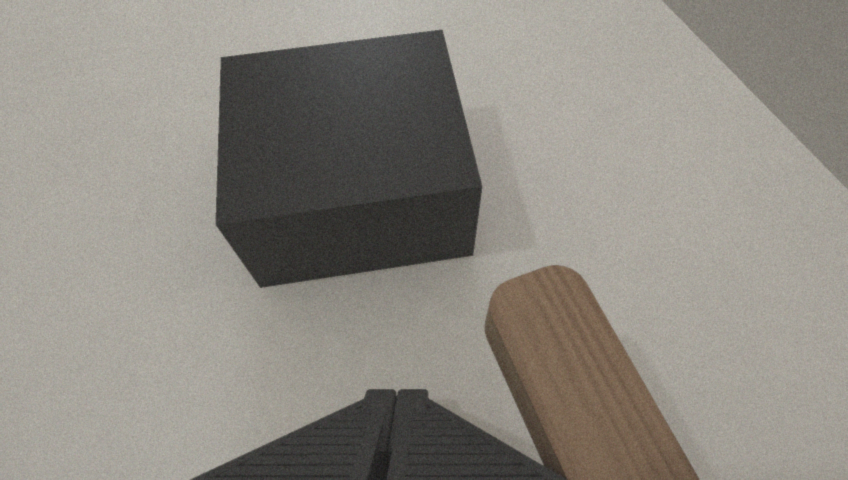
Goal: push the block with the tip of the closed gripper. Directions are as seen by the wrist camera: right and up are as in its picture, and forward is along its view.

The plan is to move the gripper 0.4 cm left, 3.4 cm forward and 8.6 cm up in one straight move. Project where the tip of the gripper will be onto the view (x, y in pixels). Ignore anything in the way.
(389, 126)

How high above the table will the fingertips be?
2.3 cm

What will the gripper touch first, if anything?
The pan
